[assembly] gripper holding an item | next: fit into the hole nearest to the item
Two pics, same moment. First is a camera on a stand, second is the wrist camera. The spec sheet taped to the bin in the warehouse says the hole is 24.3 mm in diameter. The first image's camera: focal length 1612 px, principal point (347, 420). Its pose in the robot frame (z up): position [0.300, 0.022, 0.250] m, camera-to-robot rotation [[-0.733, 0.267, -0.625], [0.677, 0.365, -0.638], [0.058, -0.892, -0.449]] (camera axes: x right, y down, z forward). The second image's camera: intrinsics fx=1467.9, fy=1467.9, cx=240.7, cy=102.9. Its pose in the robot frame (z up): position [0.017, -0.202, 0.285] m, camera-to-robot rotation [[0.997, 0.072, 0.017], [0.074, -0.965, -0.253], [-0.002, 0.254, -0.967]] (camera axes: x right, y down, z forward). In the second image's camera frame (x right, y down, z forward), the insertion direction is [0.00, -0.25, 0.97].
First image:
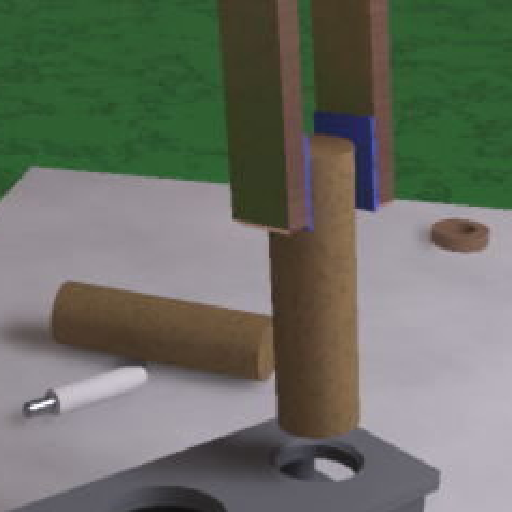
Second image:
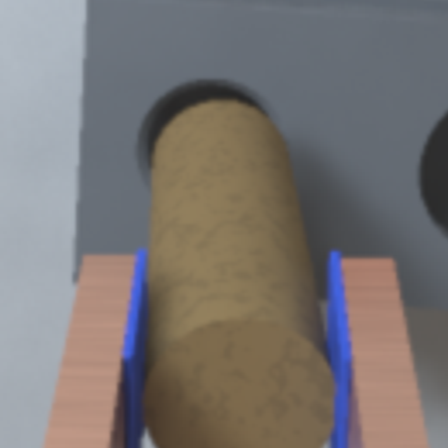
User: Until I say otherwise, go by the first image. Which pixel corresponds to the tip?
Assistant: (318, 420)
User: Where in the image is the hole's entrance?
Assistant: (316, 459)
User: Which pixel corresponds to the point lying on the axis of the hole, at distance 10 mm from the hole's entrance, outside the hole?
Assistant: (318, 428)
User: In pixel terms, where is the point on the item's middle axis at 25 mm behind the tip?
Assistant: (315, 339)
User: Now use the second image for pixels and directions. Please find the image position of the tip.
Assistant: (221, 165)
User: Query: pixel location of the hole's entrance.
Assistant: (212, 151)
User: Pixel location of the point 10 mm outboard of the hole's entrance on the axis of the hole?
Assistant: (210, 168)
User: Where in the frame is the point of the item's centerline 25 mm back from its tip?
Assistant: (226, 224)
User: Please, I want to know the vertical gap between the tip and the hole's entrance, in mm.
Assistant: 14.0
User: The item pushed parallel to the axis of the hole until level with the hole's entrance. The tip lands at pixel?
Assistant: (222, 143)
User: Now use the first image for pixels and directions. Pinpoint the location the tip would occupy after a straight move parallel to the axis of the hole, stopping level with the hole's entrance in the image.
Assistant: (316, 463)
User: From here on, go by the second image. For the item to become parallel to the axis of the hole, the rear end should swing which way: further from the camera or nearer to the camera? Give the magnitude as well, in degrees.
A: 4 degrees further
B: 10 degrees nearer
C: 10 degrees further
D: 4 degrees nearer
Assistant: D
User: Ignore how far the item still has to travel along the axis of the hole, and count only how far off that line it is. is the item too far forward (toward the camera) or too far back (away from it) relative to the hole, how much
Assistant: too far forward, 1.8 mm
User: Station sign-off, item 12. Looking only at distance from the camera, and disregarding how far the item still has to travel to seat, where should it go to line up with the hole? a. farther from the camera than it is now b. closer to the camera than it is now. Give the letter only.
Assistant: a
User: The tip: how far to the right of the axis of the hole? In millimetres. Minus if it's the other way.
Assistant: 1.8
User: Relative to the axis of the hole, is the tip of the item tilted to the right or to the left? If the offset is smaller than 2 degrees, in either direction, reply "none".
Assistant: Left
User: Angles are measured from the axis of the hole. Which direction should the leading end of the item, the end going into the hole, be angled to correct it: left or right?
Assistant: right
